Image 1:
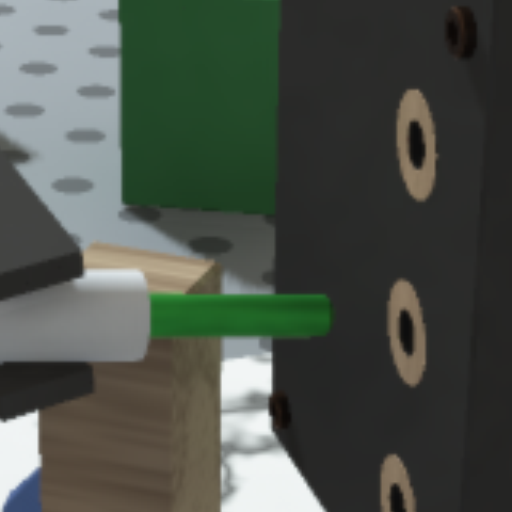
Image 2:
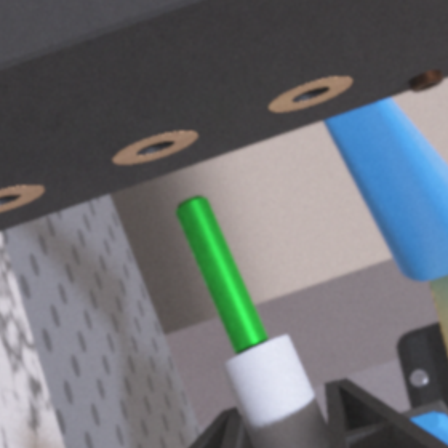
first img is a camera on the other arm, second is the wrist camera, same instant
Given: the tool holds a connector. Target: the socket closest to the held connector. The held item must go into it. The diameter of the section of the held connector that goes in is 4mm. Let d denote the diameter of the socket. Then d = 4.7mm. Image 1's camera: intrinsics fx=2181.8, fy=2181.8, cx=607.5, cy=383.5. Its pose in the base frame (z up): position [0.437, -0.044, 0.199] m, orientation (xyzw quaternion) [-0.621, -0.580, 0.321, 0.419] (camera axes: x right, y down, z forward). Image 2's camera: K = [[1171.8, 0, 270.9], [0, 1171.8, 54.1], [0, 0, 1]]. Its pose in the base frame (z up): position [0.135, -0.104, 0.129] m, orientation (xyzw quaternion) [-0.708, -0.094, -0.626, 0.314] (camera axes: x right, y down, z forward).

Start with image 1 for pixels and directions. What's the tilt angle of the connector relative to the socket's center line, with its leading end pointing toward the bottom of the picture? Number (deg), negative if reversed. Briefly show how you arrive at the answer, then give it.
Leading end at (329, 315)
30 mm back along its center line: (2, 316)
If it were straight, that would be at (1, 350)
The difference has a component of 34.0 px toward the top of the picture
At about 11.45 px/mm, that's 34.0 / 11.45 = 3.0 mm
Its back end leans asin(3.0 / 30) = 6° that way, so its leading end points toward the bottom of the picture
Answer: 6
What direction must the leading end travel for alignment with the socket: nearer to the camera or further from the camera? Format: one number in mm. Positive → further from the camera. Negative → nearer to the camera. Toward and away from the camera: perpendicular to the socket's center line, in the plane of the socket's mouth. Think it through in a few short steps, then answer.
Image 1: leading end at (329, 315), socket at (406, 332)
Image 2: leading end at (189, 200), socket at (155, 147)
Let g be the gap along the axis, d the offset away from image 1's camera, and s the offset downward in image 1
s ≈ -2.4 mm
In image 1 it looks 7.0 mm out along the axis: 0.94 g + 0.33 d = 7.0
In image 2 it looks 1.9 mm across the axis (right is positive): -0.57 d - 0.82 s = 1.9
Solving: g = 7.4 mm, d = 0.1 mm
Answer: -0.1
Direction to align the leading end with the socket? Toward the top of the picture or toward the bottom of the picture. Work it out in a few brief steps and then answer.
Leading end at (329, 315), socket at (406, 332)
Gap along the axis ≈ 7.4 mm
Pushed straight in, it lands at (403, 307)
Its miss has a component of 25.8 px toward the top of the picture
Scale that way ≈ 10.56 px/mm
Offset = 25.8 / 10.56 = 2.4 mm
Answer: Down
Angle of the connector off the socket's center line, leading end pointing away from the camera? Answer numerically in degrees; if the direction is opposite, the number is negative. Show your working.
If it were straight, the connector would be seen about 73° from end-on
It's seen about 70° from end-on
Its back end leans 73 - 70 = 3° nearer to the camera, so its leading end points further from the camera
Answer: 3
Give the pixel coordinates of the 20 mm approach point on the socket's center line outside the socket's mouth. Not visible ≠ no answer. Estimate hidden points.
(199, 356)
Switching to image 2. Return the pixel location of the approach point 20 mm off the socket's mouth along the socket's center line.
(206, 316)
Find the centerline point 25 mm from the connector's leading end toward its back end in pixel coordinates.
(280, 412)
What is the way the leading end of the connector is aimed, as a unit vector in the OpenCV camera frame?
[-0.41, -0.87, 0.29]
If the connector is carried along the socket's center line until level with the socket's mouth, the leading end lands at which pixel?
(170, 139)
